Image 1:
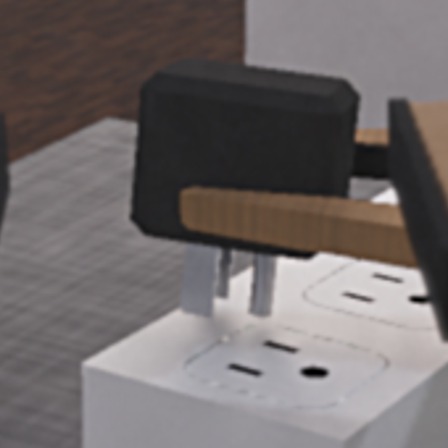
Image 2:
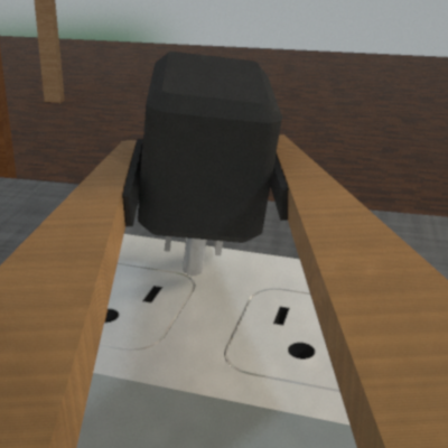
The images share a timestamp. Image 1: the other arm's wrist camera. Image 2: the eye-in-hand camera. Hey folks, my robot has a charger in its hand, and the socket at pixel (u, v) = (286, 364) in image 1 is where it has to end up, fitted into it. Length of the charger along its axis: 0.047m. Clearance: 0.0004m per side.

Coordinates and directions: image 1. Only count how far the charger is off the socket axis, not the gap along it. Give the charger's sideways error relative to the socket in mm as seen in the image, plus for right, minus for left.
-11 mm
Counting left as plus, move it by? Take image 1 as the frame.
-11 mm
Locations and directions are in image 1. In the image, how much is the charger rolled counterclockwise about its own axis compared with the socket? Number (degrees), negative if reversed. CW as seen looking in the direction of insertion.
18.7
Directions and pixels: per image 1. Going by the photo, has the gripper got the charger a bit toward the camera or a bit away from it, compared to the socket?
A bit away from the camera, 20 mm.
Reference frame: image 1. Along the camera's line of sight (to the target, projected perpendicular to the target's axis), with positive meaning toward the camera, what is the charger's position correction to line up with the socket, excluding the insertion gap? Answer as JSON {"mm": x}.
{"mm": 20}
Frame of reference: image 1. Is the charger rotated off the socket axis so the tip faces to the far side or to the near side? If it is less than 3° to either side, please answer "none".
Near side
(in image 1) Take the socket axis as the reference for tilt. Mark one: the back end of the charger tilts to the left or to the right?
right
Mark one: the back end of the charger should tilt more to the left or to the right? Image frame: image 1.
left
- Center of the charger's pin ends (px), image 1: [230, 310]
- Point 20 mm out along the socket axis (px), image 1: [290, 264]
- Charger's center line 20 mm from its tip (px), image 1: [240, 211]
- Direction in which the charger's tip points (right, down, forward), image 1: [-0.10, 0.96, 0.27]
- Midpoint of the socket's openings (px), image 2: [117, 301]
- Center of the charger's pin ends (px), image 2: [192, 258]
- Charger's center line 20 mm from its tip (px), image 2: [201, 185]
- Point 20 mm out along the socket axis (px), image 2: [112, 221]
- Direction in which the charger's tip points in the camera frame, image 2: [-0.13, 0.89, 0.43]
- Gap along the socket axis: 0.002 m
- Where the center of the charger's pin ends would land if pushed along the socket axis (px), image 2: [192, 267]
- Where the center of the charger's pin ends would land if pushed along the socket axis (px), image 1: [230, 321]
